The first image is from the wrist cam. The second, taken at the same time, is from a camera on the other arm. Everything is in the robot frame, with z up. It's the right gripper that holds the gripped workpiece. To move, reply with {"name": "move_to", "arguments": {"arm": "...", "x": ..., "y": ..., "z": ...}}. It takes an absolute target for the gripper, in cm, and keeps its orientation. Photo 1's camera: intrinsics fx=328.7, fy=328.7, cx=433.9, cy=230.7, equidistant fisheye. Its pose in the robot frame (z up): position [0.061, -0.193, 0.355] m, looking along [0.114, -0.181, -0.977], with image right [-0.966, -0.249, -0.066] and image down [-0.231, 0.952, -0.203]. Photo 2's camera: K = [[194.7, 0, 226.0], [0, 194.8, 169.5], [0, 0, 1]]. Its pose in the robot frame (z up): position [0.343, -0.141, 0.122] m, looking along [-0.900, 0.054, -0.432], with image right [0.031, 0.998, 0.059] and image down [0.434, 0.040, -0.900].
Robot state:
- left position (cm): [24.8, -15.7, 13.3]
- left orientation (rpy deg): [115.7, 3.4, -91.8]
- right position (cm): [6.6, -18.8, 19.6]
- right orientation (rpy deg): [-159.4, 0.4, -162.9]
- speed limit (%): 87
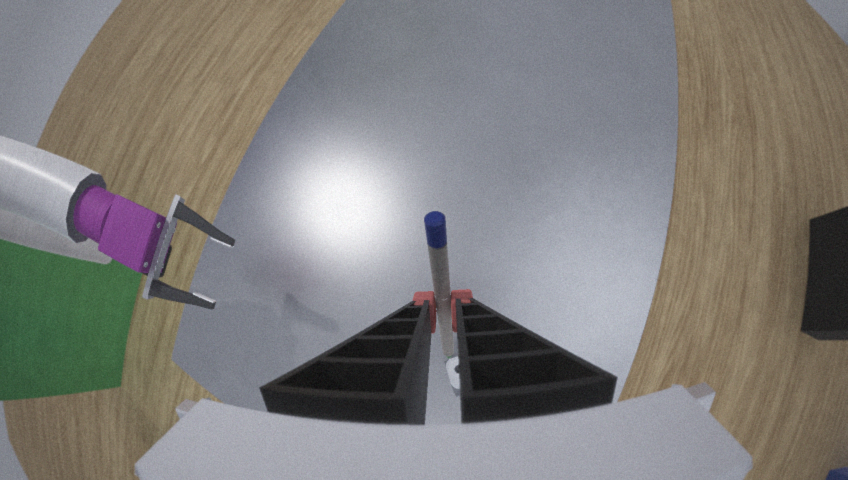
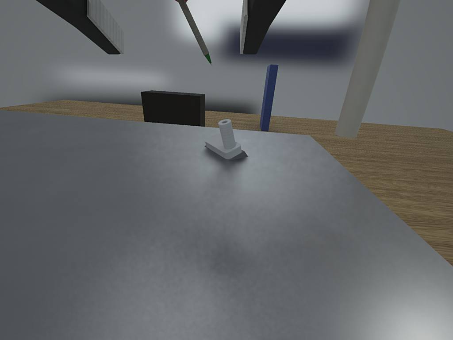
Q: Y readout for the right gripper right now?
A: -18.8 cm
